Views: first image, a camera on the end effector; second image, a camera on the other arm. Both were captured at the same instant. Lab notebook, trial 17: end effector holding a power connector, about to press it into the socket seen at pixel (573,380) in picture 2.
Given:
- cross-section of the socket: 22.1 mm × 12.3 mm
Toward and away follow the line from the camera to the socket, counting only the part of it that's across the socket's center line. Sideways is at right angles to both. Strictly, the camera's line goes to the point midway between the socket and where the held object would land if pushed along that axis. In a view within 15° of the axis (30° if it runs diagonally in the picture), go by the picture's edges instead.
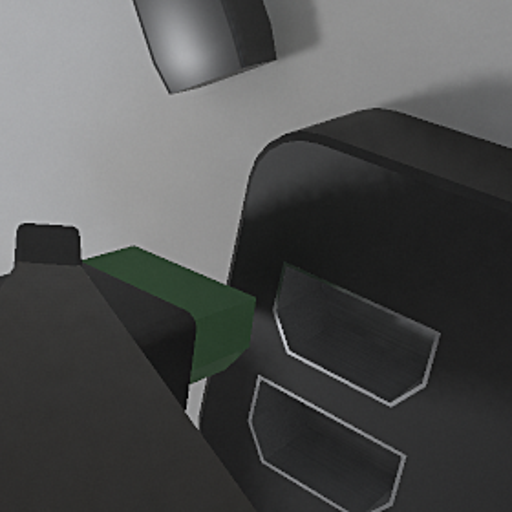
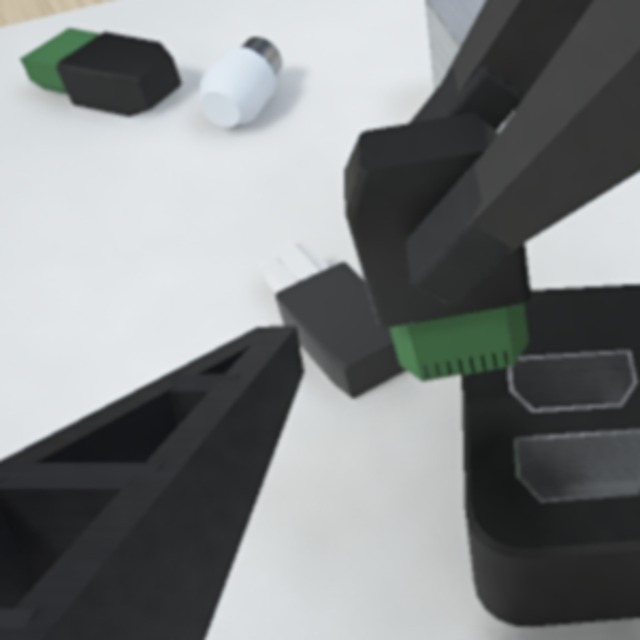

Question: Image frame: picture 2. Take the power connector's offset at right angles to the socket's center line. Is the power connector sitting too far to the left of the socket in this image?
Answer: Yes
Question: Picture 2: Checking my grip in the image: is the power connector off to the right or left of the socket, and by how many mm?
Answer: Left, 19.0 mm
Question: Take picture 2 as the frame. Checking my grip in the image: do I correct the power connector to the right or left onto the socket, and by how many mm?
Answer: Right, 19.0 mm
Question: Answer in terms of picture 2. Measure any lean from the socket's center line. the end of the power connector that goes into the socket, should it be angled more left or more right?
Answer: left
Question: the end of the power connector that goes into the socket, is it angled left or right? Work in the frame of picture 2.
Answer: right
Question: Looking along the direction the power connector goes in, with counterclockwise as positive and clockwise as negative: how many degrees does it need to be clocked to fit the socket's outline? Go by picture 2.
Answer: -5°
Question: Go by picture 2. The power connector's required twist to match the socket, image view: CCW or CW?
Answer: CW
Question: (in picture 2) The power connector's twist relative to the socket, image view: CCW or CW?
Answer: CCW
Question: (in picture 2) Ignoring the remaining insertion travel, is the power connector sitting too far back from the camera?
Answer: No.
